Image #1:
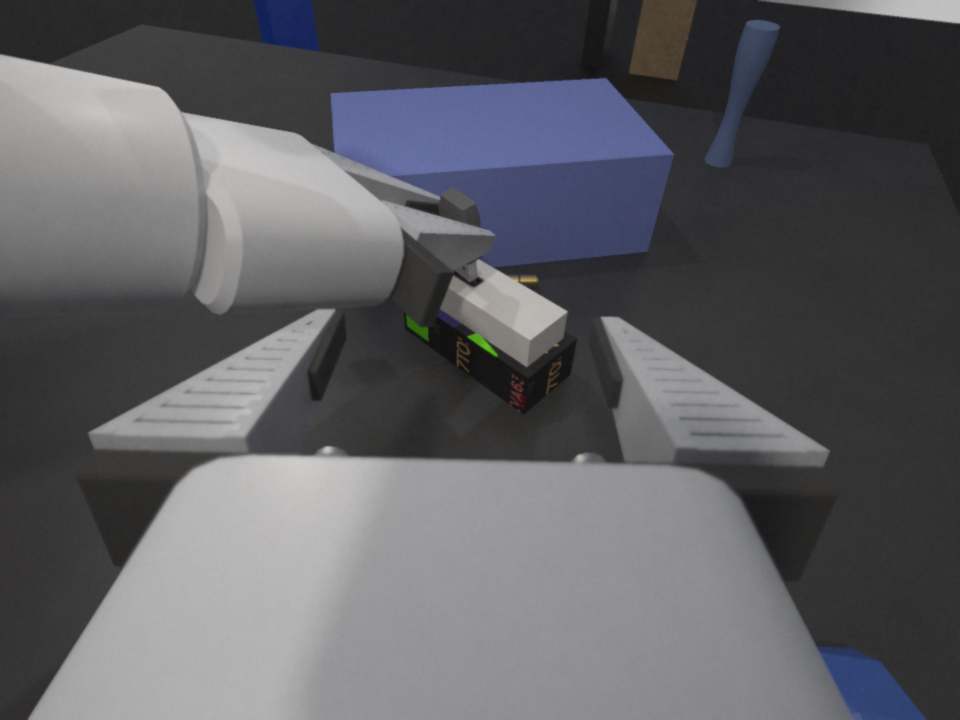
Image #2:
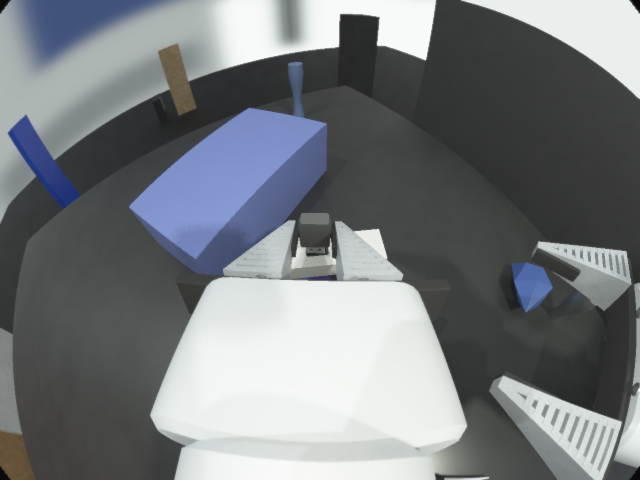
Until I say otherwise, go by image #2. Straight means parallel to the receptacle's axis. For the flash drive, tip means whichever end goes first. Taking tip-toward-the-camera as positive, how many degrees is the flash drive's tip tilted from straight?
-6.6 degrees
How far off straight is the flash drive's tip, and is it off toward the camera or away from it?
6.6°, away from the camera
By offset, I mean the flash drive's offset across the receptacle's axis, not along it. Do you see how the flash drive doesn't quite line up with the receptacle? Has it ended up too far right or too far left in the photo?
It's ended up too far left.
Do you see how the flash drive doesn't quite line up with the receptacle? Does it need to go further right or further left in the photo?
It needs to go further right.
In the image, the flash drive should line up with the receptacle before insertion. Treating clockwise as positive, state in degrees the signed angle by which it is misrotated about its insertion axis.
+7.0°
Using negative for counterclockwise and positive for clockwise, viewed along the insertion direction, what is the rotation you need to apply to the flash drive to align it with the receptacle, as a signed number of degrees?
-7.0°
